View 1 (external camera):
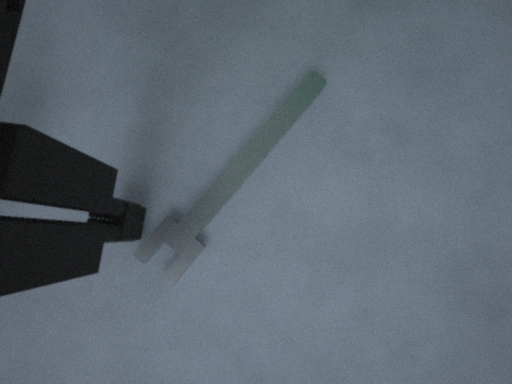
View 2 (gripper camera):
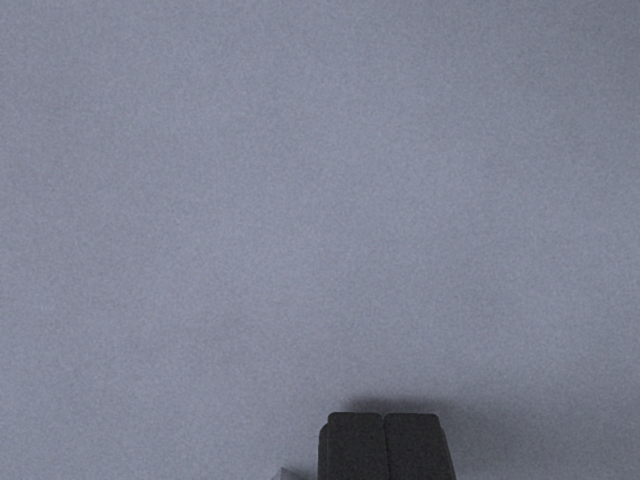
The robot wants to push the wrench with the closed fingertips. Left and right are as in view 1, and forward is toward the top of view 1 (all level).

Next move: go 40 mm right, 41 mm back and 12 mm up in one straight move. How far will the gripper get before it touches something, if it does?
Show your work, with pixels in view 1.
Path of the gripper's tip: (127, 221) to (185, 294)
Height above the table: 4 mm to 16 mm
After 4 mm, a finger hits the wrench at (144, 243).
Answer: About 4 mm
